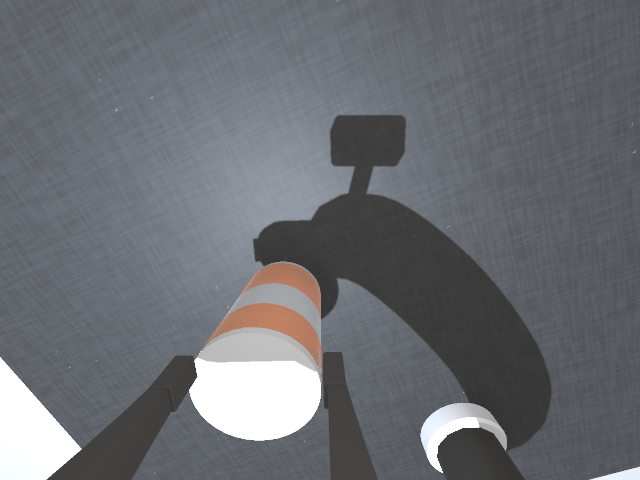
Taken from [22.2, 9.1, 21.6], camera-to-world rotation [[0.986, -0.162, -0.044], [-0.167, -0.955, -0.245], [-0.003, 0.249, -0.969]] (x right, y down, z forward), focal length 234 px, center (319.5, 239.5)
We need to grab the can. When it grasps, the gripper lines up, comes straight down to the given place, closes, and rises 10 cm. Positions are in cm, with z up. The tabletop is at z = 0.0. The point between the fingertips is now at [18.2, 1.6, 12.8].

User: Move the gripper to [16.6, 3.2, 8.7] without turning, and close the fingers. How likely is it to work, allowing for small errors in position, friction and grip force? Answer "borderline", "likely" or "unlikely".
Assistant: unlikely

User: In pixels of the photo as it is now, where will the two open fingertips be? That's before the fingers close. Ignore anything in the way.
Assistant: [198, 296] and [292, 293]

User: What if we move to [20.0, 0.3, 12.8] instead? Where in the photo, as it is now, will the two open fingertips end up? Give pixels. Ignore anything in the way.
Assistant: [242, 383] and [366, 381]

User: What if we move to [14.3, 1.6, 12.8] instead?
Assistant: [114, 377] and [239, 375]

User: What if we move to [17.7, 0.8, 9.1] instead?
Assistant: [224, 332] and [317, 330]

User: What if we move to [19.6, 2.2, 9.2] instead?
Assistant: [248, 308] and [345, 305]

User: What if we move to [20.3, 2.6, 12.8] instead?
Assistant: [236, 340] and [367, 337]

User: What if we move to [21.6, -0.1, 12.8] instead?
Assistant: [278, 387] and [402, 384]

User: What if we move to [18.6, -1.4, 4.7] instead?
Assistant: [263, 319] and [333, 317]

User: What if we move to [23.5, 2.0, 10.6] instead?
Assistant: [313, 312] and [422, 310]
